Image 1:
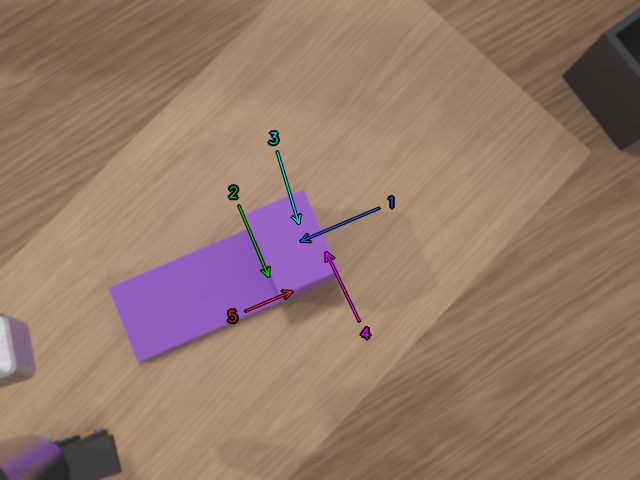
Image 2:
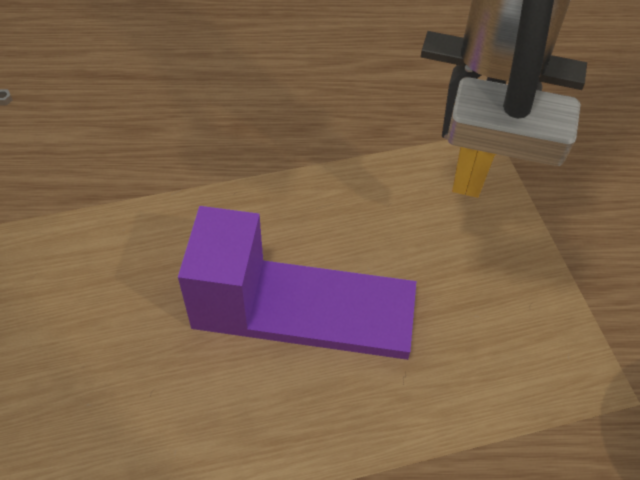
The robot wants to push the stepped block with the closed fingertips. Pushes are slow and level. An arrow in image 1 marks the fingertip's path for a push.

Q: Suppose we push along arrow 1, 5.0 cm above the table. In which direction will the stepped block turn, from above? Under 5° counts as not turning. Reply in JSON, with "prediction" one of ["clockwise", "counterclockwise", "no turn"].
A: {"prediction": "no turn"}
